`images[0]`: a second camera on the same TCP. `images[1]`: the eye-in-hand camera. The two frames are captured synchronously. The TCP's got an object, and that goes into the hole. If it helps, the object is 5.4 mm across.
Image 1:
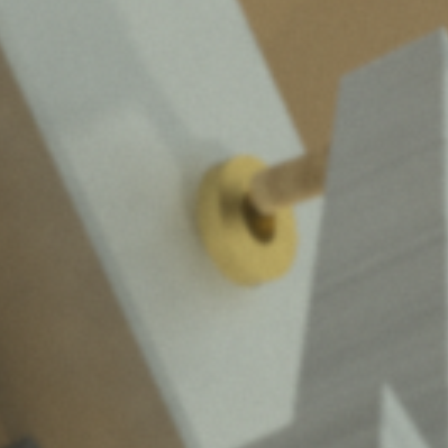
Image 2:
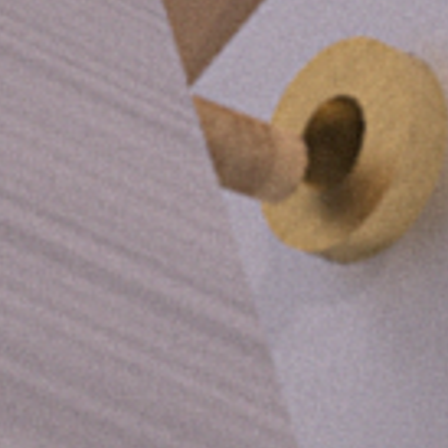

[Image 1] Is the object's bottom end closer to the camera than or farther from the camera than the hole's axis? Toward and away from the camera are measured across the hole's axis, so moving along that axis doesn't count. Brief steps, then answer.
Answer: Image 1: tip at [259, 193], hole at [259, 216]
Image 2: tip at [287, 170], hole at [330, 142]
Let g be the gap along the axis, d the offset away from image 1's camera, and s the offset downward in image 1
s ≈ -2.6 mm
In image 1 it looks 0.8 mm out along the axis: 0.84 g + 0.55 d = 0.8
In image 2 it looks 2.9 mm across the axis (down is positive): -0.7 d - 0.72 s = 2.9
Solving: g = 1.9 mm, d = -1.5 mm
Answer: closer
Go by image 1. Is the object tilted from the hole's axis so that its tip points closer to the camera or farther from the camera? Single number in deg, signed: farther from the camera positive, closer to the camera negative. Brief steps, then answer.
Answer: Tip at [259, 193]
10 mm back along its center line: [326, 169]
If it were straight, that would be at [327, 170]
The difference has a component of 0.3 px closer to the camera
At about 4.31 px/mm, that's 0.3 / 4.31 = 0.1 mm
Its tail end leans asin(0.1 / 10) = 1° that way, so its tip points farther from the camera
Answer: 1
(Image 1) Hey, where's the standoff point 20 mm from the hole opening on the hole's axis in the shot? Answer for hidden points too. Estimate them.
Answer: [397, 169]
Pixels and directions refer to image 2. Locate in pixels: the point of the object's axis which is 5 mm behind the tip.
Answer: [231, 150]
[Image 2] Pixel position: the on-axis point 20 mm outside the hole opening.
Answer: [95, 51]
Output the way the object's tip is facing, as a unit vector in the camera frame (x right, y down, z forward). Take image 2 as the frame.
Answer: [0.85, 0.30, 0.44]
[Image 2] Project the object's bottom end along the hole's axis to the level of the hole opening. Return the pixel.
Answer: [309, 178]
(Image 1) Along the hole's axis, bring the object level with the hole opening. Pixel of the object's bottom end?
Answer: [246, 198]
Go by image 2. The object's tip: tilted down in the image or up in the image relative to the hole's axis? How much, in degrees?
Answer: 0°
